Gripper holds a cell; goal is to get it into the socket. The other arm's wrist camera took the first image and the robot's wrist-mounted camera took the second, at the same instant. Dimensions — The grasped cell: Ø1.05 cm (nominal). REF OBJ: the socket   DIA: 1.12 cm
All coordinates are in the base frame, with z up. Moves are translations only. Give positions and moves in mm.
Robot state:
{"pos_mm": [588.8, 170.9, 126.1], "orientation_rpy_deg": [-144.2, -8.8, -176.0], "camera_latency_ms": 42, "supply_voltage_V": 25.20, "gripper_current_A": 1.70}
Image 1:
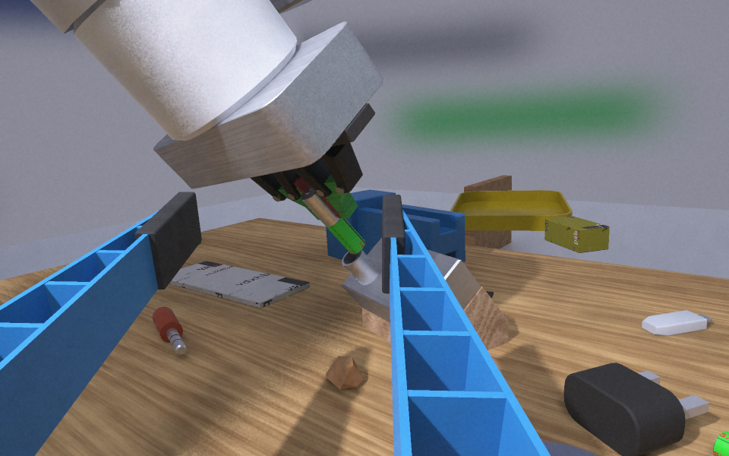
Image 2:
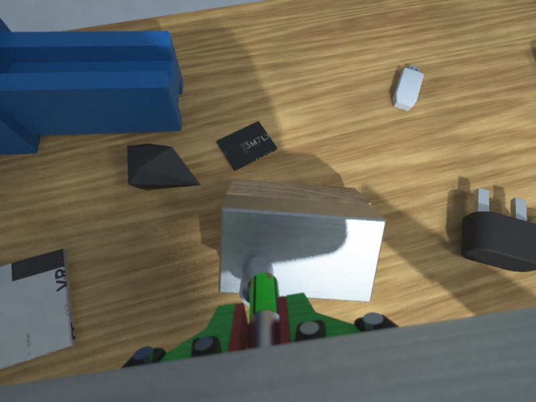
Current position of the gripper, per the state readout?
[588.8, 170.9, 126.1]

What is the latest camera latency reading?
42 ms
